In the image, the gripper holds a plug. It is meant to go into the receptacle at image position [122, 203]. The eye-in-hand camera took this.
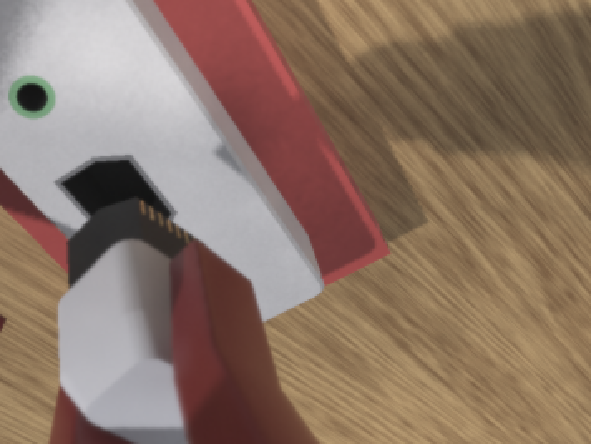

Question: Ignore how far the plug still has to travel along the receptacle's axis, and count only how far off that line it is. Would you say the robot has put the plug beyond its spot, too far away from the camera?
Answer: No
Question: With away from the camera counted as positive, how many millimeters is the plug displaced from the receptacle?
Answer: -11.6 mm
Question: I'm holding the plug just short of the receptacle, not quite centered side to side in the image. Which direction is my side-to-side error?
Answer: Rightward.
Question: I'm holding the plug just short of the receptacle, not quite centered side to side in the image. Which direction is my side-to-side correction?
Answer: Leftward.
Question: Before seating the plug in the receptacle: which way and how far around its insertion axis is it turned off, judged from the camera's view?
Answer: counterclockwise 15.2°
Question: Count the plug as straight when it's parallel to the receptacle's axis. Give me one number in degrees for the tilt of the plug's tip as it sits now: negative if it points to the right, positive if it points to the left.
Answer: +2.2°
